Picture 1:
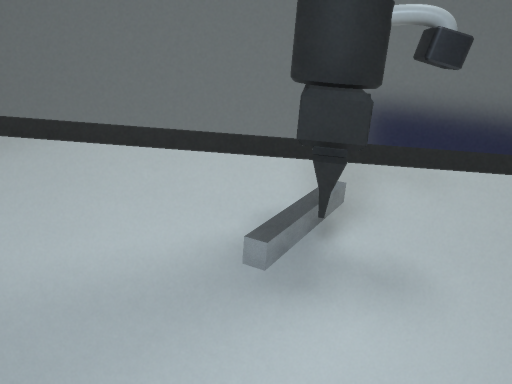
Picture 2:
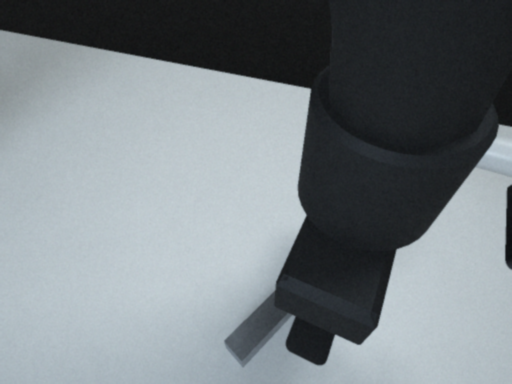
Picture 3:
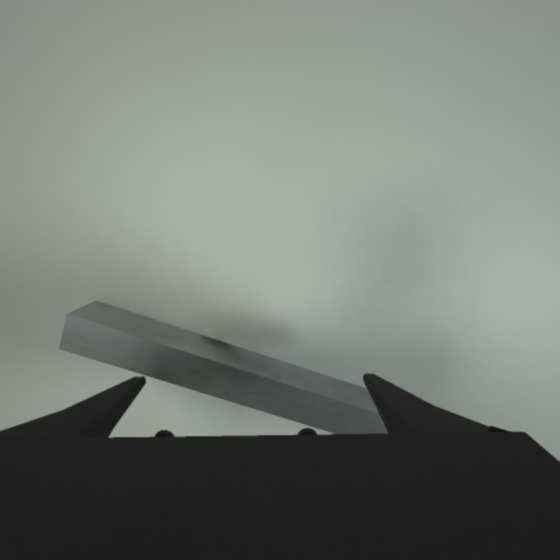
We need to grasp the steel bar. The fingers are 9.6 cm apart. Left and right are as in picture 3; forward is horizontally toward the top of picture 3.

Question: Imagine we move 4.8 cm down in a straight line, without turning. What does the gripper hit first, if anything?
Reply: The steel bar
